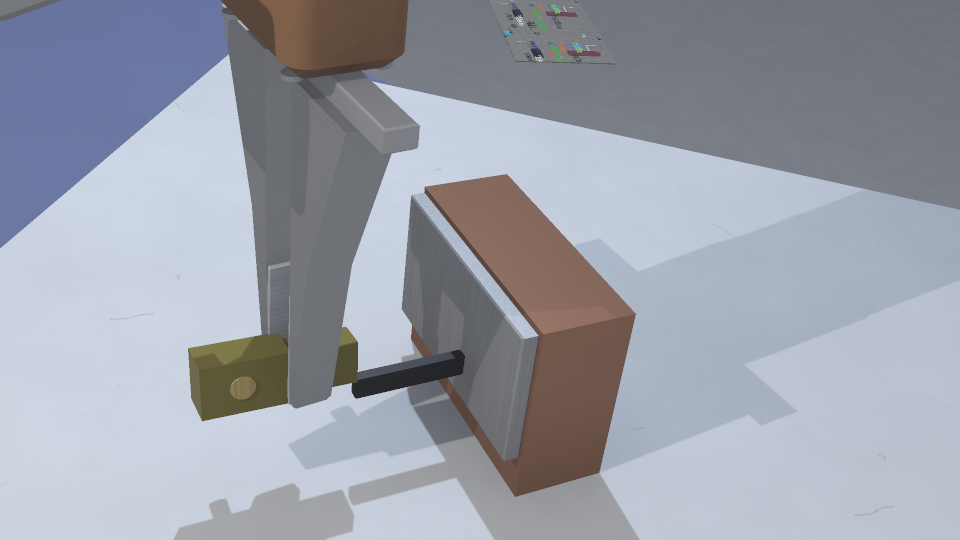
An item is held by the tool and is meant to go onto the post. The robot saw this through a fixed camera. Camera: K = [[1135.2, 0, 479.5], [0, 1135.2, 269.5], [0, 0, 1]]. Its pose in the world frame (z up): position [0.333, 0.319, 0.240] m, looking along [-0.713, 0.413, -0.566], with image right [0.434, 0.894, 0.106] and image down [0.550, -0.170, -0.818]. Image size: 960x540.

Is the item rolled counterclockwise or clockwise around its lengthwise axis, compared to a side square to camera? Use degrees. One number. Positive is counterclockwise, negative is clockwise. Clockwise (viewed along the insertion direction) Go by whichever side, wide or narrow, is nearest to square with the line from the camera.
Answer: -33
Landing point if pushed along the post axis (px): (353, 354)
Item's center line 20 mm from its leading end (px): (282, 367)

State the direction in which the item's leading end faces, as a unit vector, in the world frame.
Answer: [0.00, 1.00, -0.02]
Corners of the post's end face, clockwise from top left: (352, 375), (355, 380), (354, 397), (351, 391)
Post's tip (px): (353, 386)
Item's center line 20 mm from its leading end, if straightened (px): (282, 369)

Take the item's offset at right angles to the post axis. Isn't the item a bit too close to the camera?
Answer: Yes

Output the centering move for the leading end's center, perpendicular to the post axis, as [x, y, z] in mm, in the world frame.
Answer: [1.5, 0.0, -10.6]

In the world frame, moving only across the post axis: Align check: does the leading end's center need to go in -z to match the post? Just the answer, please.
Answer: Yes
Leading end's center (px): (352, 354)

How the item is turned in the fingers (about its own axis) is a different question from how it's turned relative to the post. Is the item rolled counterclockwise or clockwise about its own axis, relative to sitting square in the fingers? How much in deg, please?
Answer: 8° counterclockwise

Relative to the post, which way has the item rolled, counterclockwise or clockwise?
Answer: Counterclockwise
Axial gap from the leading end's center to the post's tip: 0 mm
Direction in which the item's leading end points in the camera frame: [0.89, -0.15, 0.42]

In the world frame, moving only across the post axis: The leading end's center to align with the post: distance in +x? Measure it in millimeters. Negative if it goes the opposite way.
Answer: +1
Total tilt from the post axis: 1°
